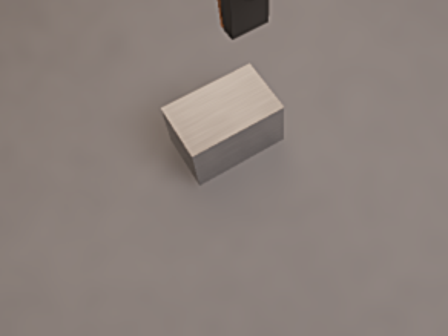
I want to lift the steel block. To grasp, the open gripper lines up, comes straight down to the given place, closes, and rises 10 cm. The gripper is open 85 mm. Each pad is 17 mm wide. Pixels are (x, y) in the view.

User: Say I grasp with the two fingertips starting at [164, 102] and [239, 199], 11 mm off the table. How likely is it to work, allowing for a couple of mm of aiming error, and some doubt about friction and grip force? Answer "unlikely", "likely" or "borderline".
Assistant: likely
